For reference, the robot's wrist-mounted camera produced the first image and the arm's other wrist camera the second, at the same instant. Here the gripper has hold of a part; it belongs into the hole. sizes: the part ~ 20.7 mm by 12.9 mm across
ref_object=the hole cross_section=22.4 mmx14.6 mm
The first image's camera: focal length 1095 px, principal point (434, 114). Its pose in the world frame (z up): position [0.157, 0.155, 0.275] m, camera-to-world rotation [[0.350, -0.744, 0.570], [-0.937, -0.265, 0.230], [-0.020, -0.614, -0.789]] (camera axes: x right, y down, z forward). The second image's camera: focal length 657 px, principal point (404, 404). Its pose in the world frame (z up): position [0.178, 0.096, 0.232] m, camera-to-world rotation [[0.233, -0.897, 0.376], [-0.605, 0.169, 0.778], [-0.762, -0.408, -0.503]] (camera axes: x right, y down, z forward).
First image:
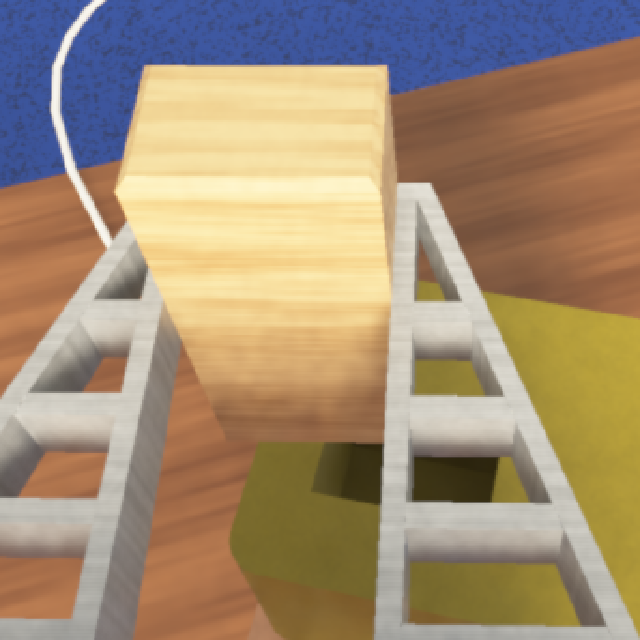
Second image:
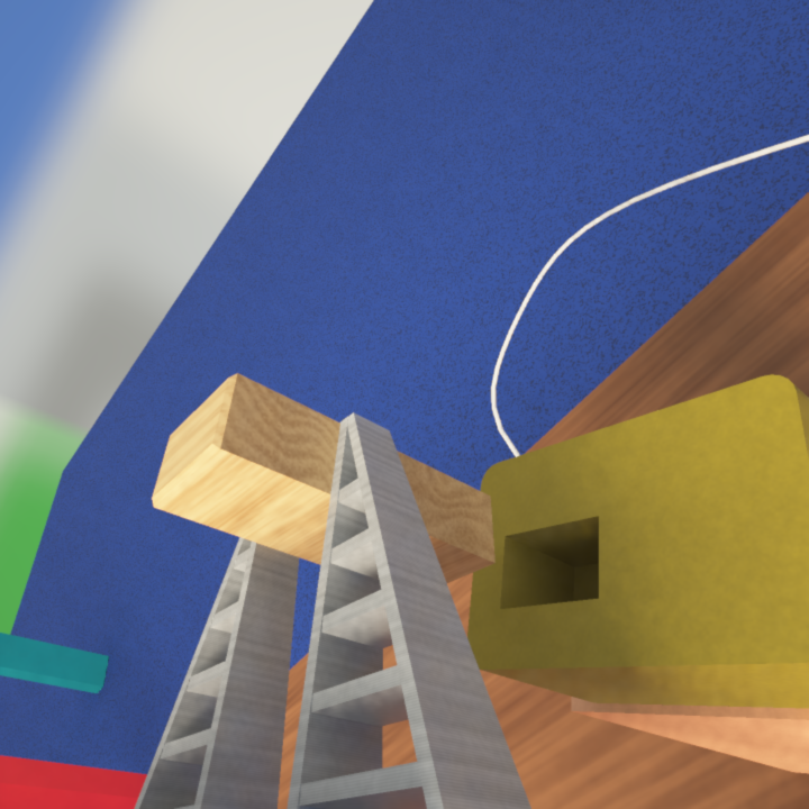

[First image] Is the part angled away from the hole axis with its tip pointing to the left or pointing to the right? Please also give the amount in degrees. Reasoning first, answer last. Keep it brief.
Tip at (321, 391)
50 mm back along its center line: (260, 142)
If it were straight, that would be at (260, 142)
The difference has a component of 0.0 px to the right
At about 12.2 px/mm, that's 0.0 / 12.2 = 0.0 mm
Its tail end leans asin(0.0 / 50) = 0° that way
=> 0 degrees
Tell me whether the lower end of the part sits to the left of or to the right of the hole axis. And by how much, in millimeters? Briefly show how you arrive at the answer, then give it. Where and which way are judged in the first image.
Tip at (321, 391), hole at (410, 453)
Gap along the axis ≈ 13.7 mm
Pushed straight in, it lands at (332, 435)
Its miss has a component of 73.9 px to the left
Scale that way ≈ 7.86 px/mm
Offset = 73.9 / 7.86 = 9.4 mm
=> 9.4 mm left
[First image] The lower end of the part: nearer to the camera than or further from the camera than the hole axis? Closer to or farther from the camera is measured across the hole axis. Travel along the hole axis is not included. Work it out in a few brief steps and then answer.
The first image: tip at (321, 391), hole at (410, 453)
The second image: tip at (455, 549), hole at (547, 564)
Let g be the gap along the axis, d the offset away from the first image's camera, and s the offset to the right in the first image
s ≈ -9.4 mm
In the first image it looks 8.1 mm out along the axis: 0.36 g + 0.93 d + 0.08 s = 8.1
In the second image it looks 16.2 mm out along the axis: 0.68 g + 0.55 d - 0.48 s = 16.2
Solving: g = 13.8 mm, d = 4.2 mm
=> further
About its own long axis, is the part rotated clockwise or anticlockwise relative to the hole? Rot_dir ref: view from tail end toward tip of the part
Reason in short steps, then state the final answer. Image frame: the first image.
Across its tip, its midline runs from (242, 391) to (401, 392)
Matched to the hole, that would run from (245, 377) to (399, 406)
So it's rolled about 11° anticlockwise
=> anticlockwise
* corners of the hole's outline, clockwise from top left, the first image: (340, 384), (506, 415), (487, 528), (310, 491)
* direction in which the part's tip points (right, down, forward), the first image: [0.02, 0.61, 0.79]
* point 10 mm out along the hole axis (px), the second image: (510, 548)
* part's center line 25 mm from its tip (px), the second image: (346, 504)
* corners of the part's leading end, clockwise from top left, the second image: (421, 538), (490, 503), (494, 561), (421, 592)
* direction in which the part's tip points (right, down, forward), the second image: [0.76, 0.41, 0.50]
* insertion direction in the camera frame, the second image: [0.76, 0.41, 0.50]
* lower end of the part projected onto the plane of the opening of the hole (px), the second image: (505, 569)
